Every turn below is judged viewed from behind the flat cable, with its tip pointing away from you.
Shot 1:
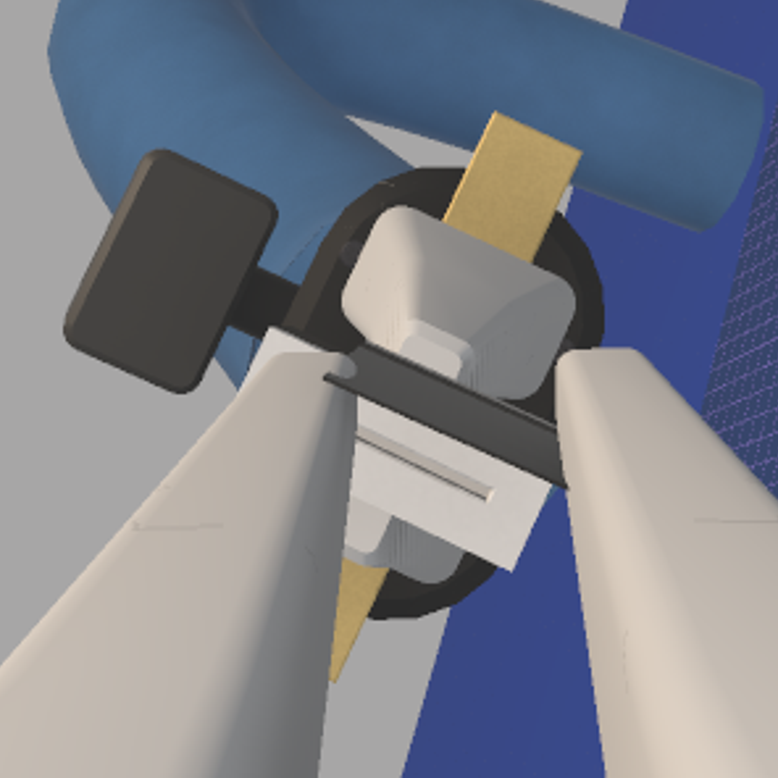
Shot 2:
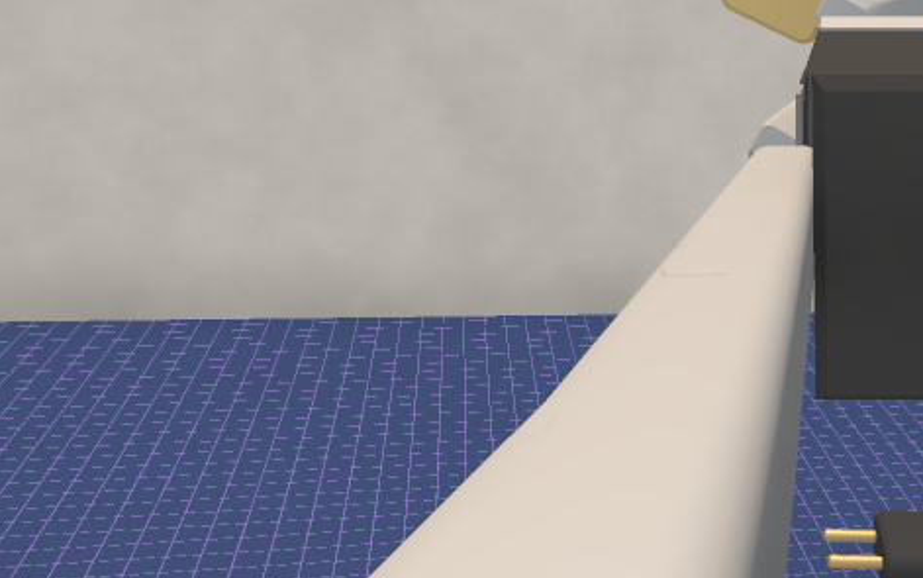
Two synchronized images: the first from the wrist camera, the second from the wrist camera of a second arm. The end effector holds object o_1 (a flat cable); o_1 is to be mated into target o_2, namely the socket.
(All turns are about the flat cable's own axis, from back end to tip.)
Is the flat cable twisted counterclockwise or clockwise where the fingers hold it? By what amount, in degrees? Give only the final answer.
25 degrees clockwise
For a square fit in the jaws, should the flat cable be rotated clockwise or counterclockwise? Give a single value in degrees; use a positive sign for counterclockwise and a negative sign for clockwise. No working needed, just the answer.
25
